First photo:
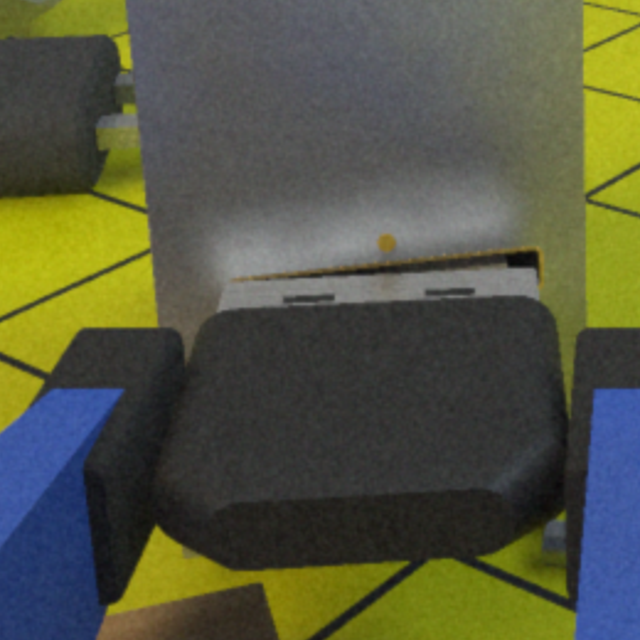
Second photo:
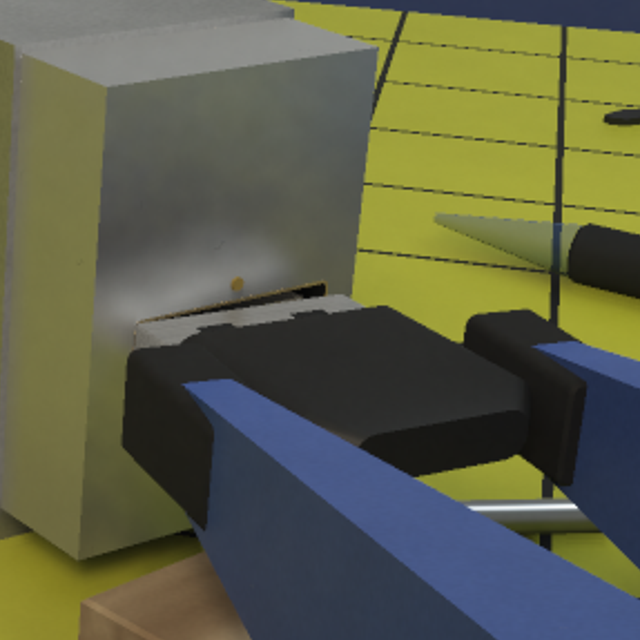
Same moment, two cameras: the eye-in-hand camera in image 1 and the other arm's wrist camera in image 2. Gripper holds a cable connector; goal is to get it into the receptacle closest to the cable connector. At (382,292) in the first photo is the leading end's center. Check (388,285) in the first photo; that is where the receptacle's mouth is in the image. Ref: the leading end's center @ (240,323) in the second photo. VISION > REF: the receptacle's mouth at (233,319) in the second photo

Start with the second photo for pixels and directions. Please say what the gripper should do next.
Tilt the cable connector's tail end 3 degrees toward the top of the picture and 8 degrees to the far side, pivoting on its leading end. Shift the cable connector 1.0 mm to the far side. Then push it straight in.
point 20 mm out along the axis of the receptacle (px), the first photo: (411,373)
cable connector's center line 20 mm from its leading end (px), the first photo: (374,382)
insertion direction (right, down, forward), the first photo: [-0.25, -0.32, 0.92]
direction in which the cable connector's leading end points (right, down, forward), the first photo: [-0.10, -0.31, 0.95]
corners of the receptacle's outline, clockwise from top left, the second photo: (137,324), (326,282), (322,314), (135,357)
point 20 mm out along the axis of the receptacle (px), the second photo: (331,368)
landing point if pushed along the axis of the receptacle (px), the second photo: (228,317)
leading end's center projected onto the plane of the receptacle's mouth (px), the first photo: (380,282)

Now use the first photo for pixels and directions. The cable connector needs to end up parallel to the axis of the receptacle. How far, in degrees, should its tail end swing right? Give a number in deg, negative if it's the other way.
8

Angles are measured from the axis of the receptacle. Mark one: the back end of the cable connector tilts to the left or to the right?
left

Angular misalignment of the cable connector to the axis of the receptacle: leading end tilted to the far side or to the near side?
far side

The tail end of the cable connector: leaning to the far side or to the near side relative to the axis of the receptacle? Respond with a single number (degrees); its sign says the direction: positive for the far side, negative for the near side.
-2

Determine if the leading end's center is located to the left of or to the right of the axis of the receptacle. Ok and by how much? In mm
0.8 mm left

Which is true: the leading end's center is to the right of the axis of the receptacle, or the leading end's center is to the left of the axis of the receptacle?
left
